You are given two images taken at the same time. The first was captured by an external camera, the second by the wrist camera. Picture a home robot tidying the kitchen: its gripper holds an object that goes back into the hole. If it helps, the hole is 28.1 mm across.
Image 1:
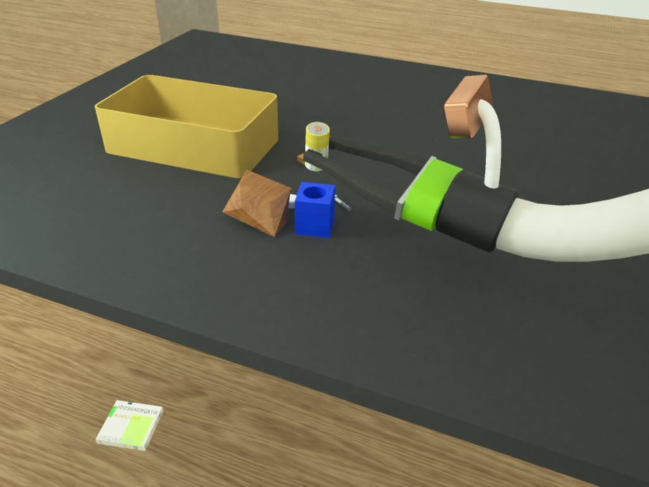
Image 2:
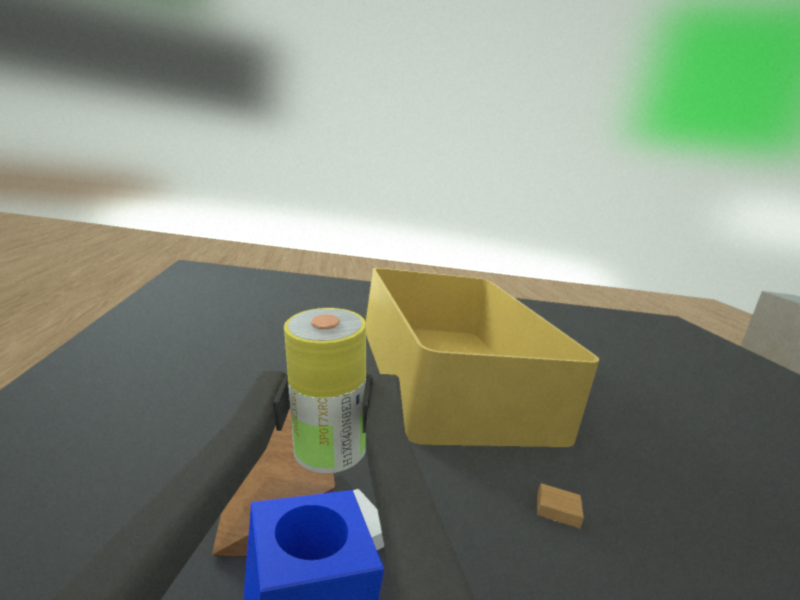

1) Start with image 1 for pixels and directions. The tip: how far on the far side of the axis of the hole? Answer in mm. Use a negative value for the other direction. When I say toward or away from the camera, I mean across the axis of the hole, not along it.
2
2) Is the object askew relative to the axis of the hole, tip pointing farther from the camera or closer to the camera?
Farther
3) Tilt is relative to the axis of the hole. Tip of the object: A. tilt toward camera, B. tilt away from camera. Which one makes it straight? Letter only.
A
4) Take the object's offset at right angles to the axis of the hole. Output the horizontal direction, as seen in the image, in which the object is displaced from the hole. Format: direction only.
right
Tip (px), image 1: [316, 164]
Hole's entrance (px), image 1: [314, 192]
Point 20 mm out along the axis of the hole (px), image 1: [314, 178]
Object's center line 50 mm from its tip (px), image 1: [317, 128]
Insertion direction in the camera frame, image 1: [-0.02, 0.80, 0.60]
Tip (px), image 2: [330, 448]
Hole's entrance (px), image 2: [312, 530]
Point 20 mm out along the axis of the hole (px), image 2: [317, 487]
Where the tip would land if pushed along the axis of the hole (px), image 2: [319, 531]
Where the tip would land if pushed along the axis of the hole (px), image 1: [315, 191]
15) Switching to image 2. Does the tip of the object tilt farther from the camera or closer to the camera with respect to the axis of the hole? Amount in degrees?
Farther, 6°
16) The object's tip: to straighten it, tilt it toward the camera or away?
Toward, by 6°.
